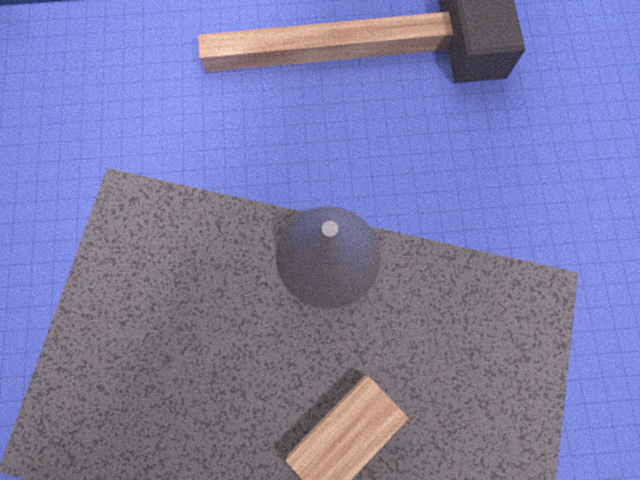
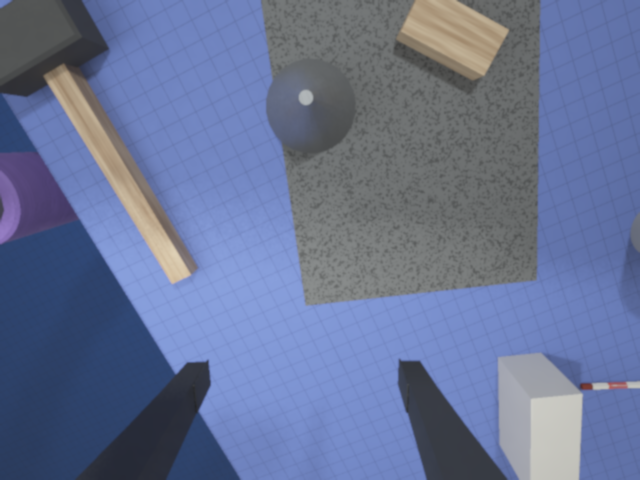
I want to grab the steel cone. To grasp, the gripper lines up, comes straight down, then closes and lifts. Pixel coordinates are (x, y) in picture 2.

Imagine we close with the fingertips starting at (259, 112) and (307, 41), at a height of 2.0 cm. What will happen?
It slips out as the fingers close.
